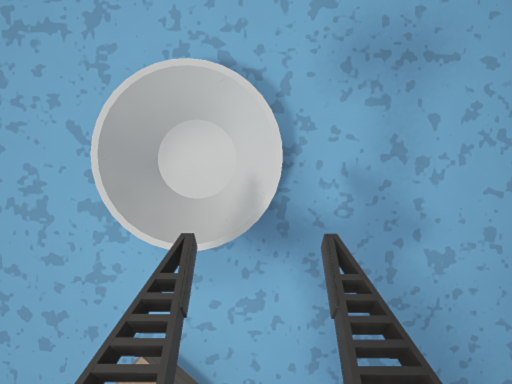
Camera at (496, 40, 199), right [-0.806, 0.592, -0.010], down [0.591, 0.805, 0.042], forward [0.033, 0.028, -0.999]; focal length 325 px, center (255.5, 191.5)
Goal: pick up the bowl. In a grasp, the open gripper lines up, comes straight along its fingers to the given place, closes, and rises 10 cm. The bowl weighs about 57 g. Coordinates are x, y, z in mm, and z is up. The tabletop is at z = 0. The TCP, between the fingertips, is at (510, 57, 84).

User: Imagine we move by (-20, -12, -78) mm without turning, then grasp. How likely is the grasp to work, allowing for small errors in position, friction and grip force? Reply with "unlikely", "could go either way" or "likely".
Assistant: unlikely
